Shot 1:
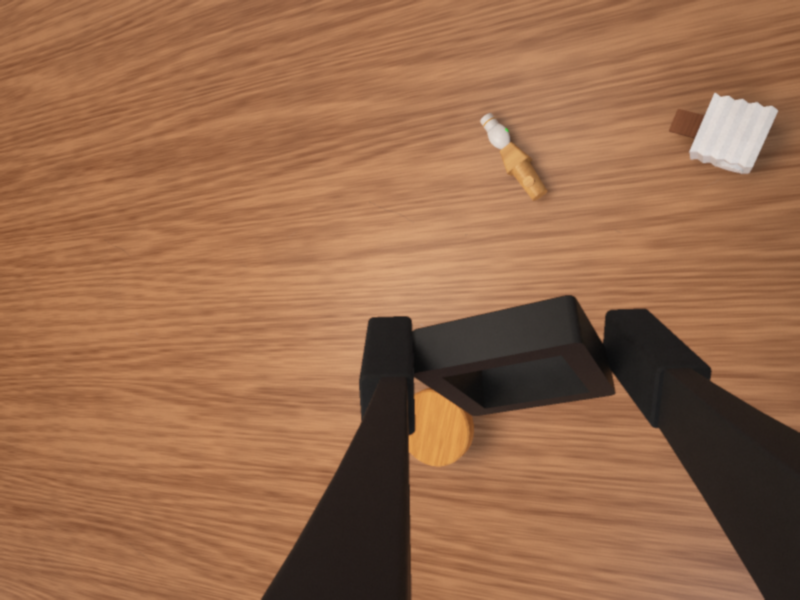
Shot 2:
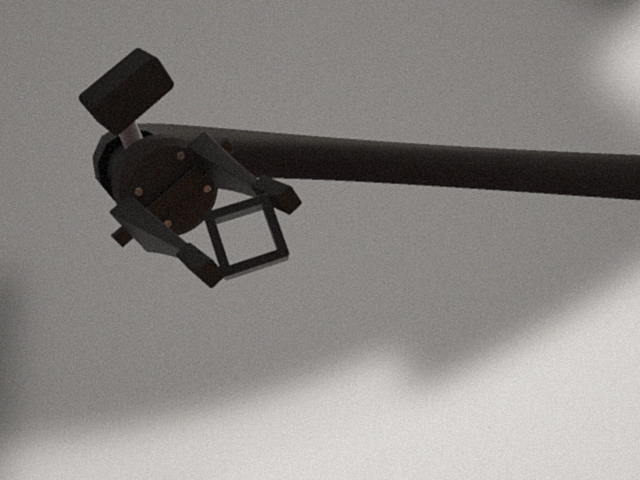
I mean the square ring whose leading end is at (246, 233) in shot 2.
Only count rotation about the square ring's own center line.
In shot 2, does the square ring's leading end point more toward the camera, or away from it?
toward

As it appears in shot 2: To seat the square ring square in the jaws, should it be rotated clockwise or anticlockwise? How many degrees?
anticlockwise, 26°

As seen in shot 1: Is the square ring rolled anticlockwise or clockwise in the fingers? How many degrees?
anticlockwise, 26°
